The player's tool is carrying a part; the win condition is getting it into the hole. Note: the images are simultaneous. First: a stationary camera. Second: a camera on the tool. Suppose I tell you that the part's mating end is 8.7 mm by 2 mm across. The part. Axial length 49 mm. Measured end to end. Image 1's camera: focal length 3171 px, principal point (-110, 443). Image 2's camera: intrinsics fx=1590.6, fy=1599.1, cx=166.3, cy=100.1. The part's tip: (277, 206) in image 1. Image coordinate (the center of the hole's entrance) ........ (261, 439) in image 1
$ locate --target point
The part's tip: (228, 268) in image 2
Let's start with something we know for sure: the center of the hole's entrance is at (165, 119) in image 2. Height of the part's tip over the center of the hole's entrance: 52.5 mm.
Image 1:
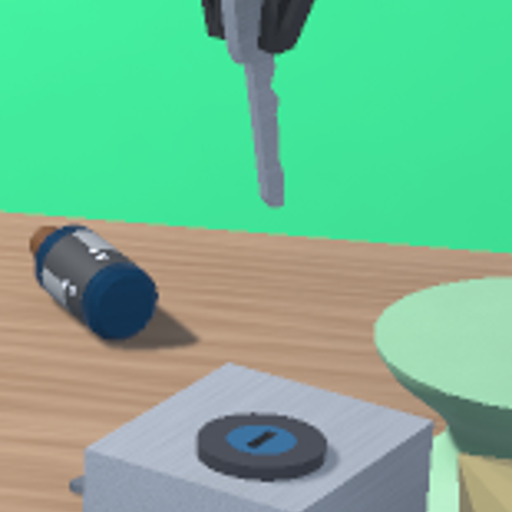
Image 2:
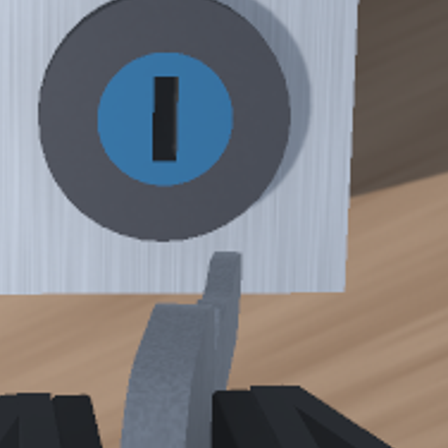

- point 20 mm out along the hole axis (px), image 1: (266, 352)
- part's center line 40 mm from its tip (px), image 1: (254, 13)
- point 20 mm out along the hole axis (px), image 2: (181, 164)
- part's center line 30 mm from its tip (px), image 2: (188, 425)
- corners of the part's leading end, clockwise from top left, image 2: (216, 250), (242, 252), (241, 285), (215, 284)
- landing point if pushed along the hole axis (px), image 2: (171, 119)
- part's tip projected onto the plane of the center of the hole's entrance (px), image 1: (264, 440)
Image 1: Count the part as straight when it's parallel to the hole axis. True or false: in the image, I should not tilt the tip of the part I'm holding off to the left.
False
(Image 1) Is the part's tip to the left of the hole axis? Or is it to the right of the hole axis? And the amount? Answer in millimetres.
right, 0.6 mm
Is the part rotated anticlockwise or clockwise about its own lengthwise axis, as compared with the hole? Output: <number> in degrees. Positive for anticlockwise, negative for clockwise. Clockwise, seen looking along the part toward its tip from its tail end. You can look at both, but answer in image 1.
0
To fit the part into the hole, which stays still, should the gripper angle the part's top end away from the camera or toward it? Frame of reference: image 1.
Angle the top end 6 degrees toward the camera.
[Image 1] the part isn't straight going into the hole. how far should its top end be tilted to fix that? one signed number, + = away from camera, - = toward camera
-6°
